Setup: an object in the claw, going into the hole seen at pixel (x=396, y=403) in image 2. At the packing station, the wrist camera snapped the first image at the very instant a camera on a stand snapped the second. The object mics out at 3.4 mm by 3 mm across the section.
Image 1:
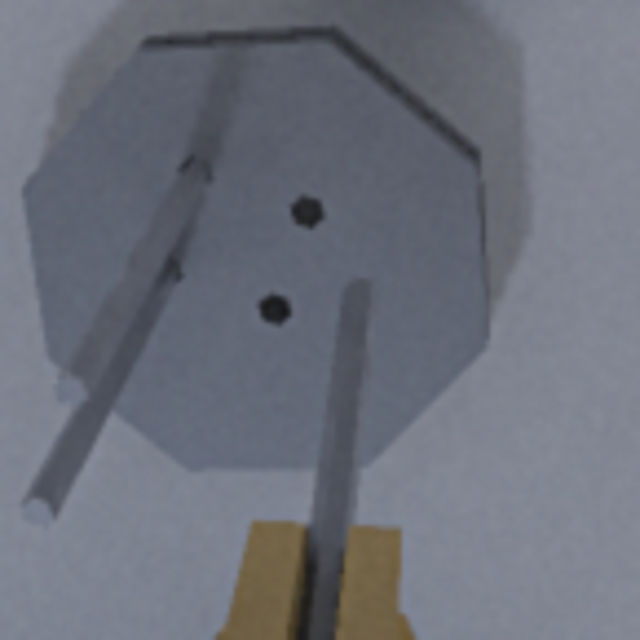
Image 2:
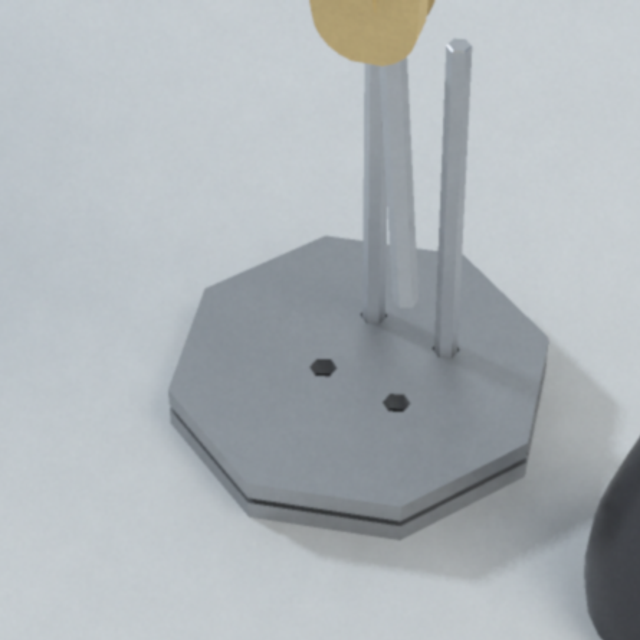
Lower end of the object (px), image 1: (360, 291)
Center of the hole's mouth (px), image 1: (307, 212)
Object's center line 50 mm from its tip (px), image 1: (324, 591)
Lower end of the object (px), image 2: (405, 300)
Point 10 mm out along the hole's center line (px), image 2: (397, 353)
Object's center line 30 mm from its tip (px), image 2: (396, 129)
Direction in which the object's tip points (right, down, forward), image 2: [0.04, 0.68, 0.73]
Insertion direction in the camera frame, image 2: [-0.02, 0.71, 0.70]
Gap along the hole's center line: 29.5 mm
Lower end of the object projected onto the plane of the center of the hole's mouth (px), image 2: (401, 452)
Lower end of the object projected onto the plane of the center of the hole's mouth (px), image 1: (389, 187)

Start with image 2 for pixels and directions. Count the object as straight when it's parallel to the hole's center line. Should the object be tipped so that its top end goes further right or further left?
right

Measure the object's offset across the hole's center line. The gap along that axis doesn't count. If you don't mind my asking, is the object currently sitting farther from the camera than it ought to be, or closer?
closer

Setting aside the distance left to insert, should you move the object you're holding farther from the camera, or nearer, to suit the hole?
Farther

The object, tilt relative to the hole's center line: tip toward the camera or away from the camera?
Away

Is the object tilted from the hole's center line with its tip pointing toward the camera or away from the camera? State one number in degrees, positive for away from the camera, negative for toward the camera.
2

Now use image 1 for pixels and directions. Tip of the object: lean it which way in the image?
Right
